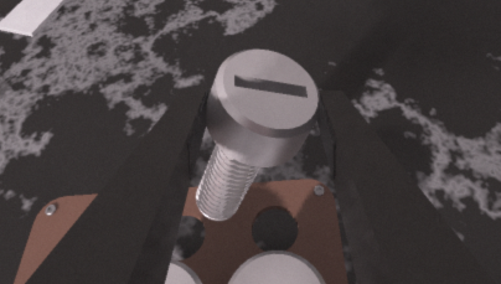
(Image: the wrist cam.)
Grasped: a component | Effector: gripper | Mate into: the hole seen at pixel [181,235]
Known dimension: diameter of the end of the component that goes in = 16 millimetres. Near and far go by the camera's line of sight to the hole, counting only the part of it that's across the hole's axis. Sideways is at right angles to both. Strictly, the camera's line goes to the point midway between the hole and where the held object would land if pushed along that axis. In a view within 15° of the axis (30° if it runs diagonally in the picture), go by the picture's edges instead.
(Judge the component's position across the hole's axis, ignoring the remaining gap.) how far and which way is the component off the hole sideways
15 mm right
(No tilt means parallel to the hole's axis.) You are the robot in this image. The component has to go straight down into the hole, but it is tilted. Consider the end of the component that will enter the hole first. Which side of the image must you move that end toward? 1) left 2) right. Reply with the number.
2
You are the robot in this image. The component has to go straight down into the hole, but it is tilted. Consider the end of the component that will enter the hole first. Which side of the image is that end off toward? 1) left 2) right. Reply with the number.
1
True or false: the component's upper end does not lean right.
false
